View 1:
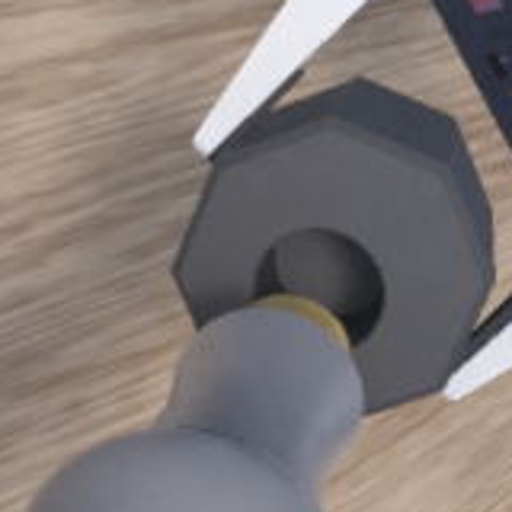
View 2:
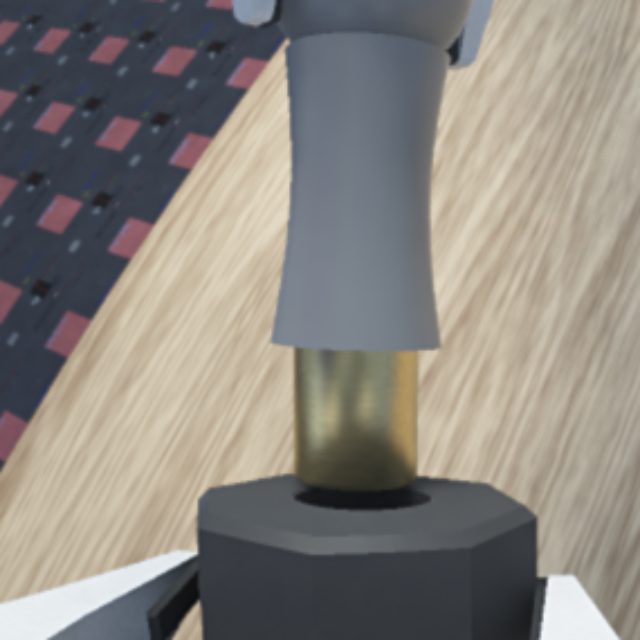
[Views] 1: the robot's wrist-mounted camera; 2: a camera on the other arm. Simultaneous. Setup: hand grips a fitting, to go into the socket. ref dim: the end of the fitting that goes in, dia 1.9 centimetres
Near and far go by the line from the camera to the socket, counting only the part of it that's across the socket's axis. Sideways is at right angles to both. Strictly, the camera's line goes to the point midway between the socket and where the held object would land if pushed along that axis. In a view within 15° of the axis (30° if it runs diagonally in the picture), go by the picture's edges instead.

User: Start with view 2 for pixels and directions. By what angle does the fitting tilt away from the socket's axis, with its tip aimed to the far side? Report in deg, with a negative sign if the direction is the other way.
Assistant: 1.0
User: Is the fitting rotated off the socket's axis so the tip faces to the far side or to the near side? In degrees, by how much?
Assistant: far side, 1.0°
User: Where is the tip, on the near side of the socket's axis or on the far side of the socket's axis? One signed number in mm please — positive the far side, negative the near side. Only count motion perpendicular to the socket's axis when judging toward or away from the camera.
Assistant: 10
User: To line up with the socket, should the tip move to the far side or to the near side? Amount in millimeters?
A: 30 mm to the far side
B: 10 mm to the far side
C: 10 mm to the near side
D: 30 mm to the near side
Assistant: C
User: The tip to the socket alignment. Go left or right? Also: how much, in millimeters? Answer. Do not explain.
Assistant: right, 1 mm
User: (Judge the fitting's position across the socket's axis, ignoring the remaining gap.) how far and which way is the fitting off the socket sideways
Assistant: 1 mm left
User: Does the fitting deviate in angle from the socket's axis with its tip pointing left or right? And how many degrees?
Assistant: left, 0.7°
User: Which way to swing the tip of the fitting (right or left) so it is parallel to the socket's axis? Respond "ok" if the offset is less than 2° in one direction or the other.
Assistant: ok
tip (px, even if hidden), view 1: (288, 354)
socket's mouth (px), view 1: (318, 293)
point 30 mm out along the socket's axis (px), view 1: (289, 360)
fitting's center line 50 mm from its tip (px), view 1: (226, 486)
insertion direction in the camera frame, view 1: [0.02, -0.09, 1.00]
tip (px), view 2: (355, 478)
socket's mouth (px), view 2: (362, 495)
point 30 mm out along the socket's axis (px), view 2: (362, 284)
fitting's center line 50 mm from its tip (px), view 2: (362, 151)
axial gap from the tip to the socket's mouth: 1 mm
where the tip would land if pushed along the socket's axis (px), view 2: (355, 482)
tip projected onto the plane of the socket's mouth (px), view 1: (288, 353)
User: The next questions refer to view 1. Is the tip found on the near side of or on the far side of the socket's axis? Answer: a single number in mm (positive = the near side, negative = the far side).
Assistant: -10
